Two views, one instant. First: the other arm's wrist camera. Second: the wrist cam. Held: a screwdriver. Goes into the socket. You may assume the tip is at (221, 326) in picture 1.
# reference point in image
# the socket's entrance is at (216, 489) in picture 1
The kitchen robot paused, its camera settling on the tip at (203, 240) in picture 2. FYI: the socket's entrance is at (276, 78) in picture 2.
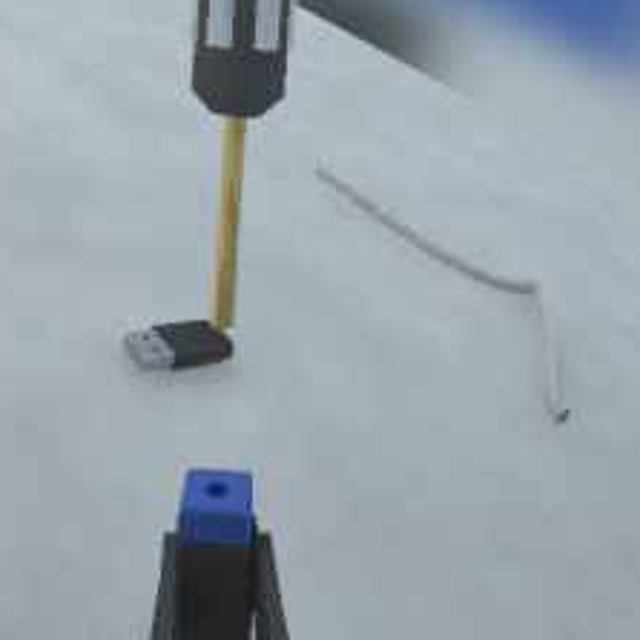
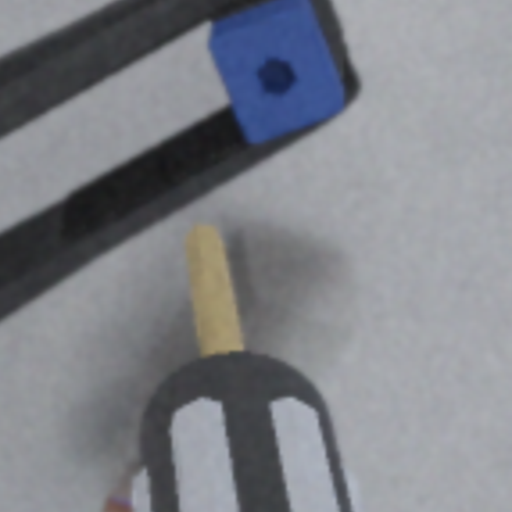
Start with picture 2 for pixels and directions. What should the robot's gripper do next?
Swing the screwdriver's rear end 7 deg left, pivoting on its tip. Move the screwdriver 5 mm right and 5 mm to the near side. Then guide it straight in.
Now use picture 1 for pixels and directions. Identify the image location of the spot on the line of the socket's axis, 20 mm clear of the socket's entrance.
(216, 363)
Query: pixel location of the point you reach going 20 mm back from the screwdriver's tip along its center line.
(231, 187)
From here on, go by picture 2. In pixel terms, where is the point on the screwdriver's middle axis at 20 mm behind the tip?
(221, 350)
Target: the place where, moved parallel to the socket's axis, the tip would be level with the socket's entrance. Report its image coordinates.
(220, 117)
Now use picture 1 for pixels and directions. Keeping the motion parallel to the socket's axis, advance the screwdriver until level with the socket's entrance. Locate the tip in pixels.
(223, 518)
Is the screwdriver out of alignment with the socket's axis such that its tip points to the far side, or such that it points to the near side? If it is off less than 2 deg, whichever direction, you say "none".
near side
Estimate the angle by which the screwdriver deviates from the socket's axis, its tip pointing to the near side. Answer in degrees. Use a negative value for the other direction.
+6
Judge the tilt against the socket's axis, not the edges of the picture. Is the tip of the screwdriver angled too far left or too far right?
Too far left
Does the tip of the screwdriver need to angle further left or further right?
Further right
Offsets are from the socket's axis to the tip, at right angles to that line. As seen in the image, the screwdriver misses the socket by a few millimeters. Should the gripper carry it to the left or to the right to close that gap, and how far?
To the left, 1 mm
